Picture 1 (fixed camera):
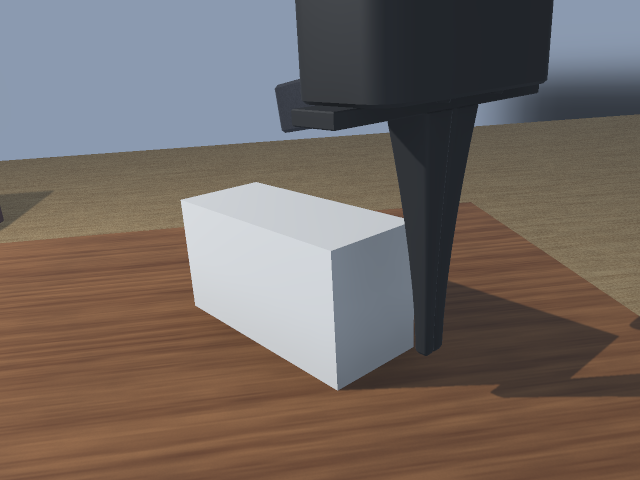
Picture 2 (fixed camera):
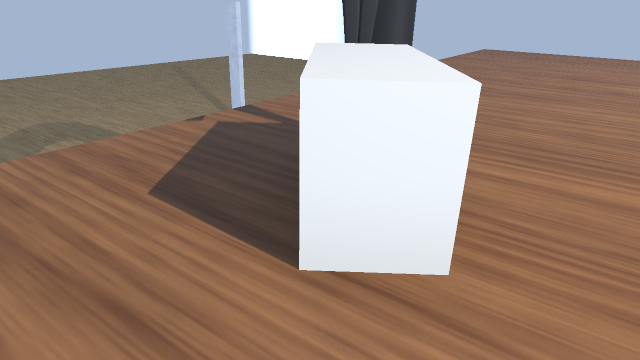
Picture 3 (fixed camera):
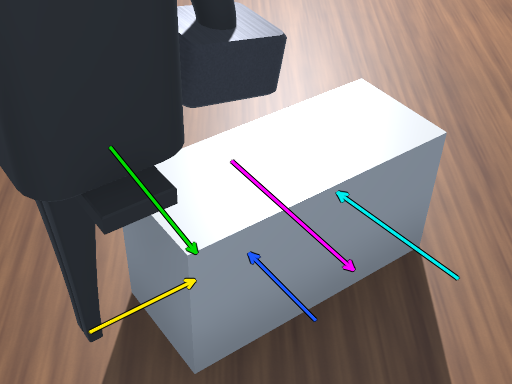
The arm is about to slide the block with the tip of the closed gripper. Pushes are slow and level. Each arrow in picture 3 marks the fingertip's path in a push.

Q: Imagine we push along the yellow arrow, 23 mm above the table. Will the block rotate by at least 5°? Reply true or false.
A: false

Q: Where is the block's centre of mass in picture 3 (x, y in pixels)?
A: [284, 214]
